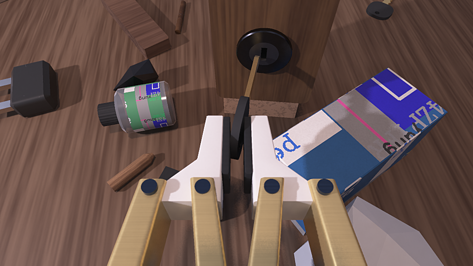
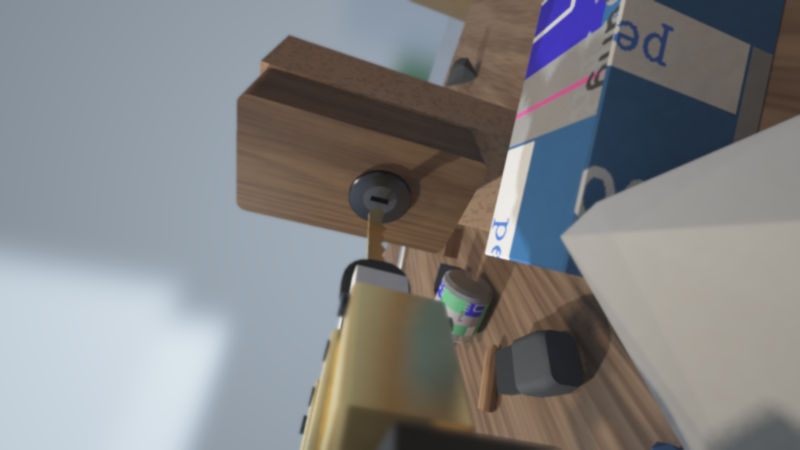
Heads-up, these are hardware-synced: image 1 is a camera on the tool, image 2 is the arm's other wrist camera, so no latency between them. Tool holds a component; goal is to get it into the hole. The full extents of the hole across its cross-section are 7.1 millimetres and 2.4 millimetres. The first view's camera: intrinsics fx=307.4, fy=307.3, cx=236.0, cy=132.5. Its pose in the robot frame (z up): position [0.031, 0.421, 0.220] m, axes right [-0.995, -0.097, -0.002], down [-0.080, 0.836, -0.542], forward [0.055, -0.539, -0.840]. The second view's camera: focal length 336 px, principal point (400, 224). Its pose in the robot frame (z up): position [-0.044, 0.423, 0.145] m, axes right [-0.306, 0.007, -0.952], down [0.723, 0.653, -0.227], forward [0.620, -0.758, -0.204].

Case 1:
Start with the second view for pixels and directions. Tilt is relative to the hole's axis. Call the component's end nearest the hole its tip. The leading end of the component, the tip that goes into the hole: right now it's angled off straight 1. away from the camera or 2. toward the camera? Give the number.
2
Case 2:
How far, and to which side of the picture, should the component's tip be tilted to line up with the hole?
1.9° to the right
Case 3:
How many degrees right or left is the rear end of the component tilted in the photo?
1.9° right.
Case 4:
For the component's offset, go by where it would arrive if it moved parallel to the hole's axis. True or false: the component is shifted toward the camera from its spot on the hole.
False
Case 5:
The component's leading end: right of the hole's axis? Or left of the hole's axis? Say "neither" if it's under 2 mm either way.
neither
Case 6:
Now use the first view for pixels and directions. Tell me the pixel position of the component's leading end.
(257, 57)
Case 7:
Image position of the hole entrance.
(263, 54)
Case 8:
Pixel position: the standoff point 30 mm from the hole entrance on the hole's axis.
(259, 110)
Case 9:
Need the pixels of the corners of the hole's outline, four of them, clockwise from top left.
(261, 47), (267, 47), (266, 60), (260, 60)
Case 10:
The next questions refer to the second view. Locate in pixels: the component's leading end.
(377, 208)
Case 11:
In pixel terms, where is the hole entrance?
(379, 200)
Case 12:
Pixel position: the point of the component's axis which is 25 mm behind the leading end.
(376, 264)
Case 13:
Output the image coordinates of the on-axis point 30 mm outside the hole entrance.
(376, 258)
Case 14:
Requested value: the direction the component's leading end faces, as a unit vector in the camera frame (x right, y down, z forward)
[-0.03, -0.75, 0.66]
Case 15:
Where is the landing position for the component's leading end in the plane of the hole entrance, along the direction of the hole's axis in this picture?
(378, 205)
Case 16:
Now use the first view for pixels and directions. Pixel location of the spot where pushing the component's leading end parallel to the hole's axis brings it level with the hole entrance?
(257, 53)
